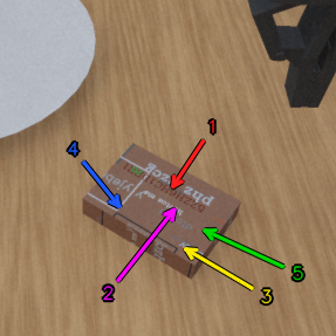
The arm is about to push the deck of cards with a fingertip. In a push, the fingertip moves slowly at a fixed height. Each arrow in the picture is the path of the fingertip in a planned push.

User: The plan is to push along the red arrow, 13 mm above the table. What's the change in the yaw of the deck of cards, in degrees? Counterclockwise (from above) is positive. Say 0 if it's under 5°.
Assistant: 0
